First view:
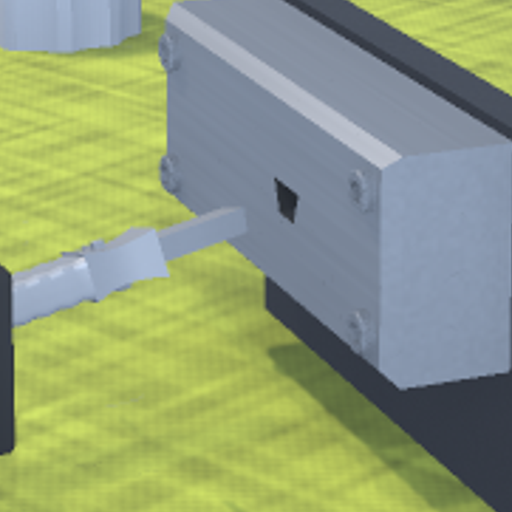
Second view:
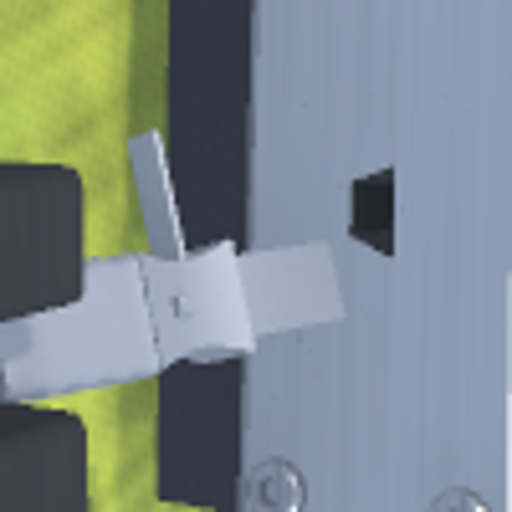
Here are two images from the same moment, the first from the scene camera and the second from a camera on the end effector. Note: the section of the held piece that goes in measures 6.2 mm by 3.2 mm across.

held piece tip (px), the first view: (238, 219)
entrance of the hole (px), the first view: (286, 202)
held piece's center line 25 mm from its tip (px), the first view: (53, 286)
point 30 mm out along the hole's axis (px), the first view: (59, 232)
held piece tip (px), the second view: (323, 283)
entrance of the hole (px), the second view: (371, 210)
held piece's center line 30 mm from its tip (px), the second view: (37, 333)
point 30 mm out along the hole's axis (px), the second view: (165, 229)
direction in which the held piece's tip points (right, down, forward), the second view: [0.73, -0.01, 0.69]
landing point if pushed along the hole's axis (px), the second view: (376, 275)
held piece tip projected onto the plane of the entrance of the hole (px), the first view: (303, 210)
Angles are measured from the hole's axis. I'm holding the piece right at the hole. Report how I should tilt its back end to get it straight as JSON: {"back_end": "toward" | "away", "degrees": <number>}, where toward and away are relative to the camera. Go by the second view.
{"back_end": "toward", "degrees": 11.4}
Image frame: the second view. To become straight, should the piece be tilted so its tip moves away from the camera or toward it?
It should be tilted so its tip moves away from the camera.
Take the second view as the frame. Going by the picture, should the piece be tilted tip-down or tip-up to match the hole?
tip-down
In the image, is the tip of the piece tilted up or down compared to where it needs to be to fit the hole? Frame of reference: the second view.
up
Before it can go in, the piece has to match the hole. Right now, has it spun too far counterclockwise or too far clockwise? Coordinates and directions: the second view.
counterclockwise
